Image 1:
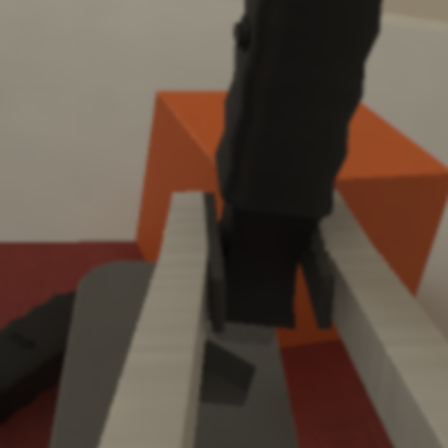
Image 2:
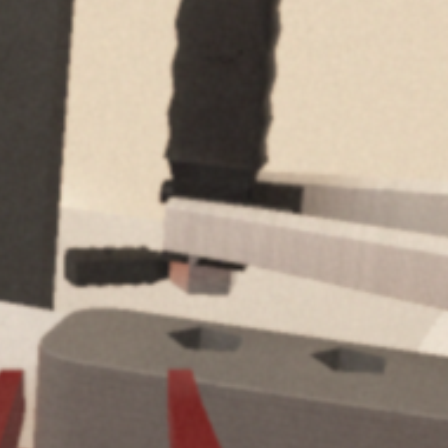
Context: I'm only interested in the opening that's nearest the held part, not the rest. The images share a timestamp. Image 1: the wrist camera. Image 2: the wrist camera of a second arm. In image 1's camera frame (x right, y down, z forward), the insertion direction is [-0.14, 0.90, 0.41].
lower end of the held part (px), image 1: (240, 320)
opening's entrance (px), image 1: (210, 372)
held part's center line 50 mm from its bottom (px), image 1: (296, 62)
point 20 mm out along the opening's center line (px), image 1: (228, 284)
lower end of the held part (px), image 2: (204, 287)
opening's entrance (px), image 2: (206, 339)
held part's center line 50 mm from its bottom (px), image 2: (225, 65)
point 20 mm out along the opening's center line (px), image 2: (215, 252)
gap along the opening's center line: 11 mm
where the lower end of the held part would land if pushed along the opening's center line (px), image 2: (199, 332)
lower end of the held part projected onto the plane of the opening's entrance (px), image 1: (230, 366)
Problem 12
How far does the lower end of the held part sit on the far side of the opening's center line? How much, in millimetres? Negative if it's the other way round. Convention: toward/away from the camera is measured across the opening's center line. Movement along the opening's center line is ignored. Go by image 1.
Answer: 3
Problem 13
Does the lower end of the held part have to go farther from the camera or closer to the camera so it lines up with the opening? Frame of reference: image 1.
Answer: closer
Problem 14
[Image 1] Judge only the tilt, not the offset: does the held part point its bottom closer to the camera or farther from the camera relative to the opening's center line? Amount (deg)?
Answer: 0 deg
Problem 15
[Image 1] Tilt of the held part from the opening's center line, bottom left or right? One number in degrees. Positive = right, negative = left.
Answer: 0
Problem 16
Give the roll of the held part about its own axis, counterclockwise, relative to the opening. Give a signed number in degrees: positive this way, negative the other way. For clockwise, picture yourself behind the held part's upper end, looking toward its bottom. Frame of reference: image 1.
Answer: 0
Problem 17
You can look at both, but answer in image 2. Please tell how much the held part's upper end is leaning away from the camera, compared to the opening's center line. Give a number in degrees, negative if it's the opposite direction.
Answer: 0
